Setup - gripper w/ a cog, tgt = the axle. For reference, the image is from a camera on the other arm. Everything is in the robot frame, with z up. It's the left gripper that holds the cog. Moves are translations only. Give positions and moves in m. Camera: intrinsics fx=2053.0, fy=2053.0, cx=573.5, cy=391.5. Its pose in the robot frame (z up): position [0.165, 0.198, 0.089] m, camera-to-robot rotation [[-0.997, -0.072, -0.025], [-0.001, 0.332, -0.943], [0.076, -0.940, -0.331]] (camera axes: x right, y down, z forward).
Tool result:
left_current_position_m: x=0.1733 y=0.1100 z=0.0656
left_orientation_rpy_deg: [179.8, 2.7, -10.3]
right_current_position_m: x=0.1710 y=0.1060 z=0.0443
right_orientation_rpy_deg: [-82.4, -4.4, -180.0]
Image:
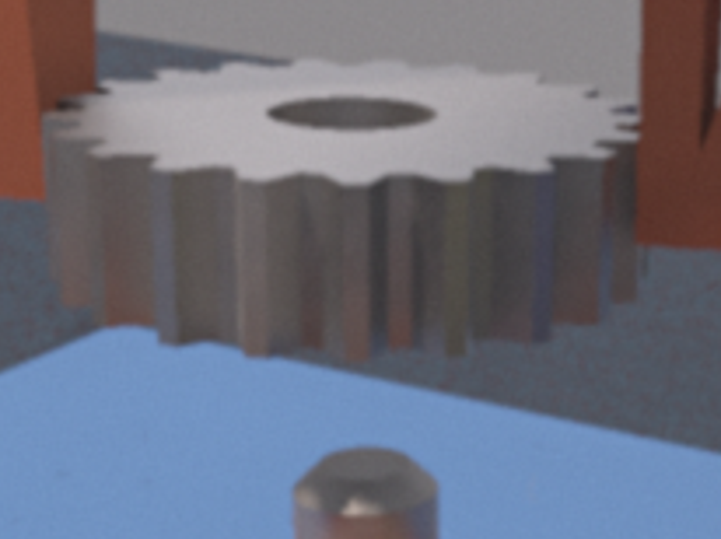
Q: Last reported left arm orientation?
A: [179.8, 2.7, -10.3]
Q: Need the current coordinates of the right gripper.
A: x=0.1710 y=0.1060 z=0.0443
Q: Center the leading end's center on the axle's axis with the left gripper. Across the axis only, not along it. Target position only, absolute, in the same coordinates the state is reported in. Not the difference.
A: x=0.1727 y=0.1139 z=0.0657
